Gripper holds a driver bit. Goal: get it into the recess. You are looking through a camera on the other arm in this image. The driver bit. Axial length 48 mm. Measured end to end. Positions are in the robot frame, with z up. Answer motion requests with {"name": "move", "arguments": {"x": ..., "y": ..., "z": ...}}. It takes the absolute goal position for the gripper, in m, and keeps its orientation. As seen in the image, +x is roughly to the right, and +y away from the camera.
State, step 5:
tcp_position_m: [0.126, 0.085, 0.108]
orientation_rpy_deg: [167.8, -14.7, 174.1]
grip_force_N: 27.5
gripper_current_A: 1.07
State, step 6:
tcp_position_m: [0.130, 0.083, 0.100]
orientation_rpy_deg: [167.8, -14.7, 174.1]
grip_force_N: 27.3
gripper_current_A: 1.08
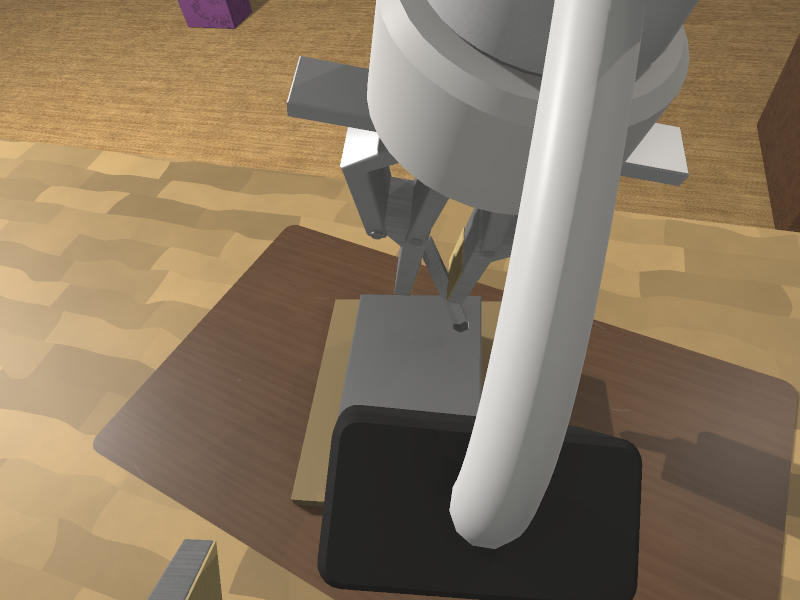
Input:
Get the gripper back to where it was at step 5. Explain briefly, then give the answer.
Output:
Now at [0.130, 0.083, 0.100]
Move by [-0.004, 0.002, 0.008]
x: 0.130 - 0.004 = 0.126
y: 0.083 + 0.002 = 0.085
z: 0.100 + 0.008 = 0.108
Answer: {"name": "move", "arguments": {"x": 0.126, "y": 0.085, "z": 0.108}}

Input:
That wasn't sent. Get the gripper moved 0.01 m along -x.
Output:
{"name": "move", "arguments": {"x": 0.120, "y": 0.083, "z": 0.100}}

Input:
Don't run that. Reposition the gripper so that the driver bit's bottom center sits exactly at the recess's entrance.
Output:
{"name": "move", "arguments": {"x": 0.131, "y": 0.088, "z": 0.089}}
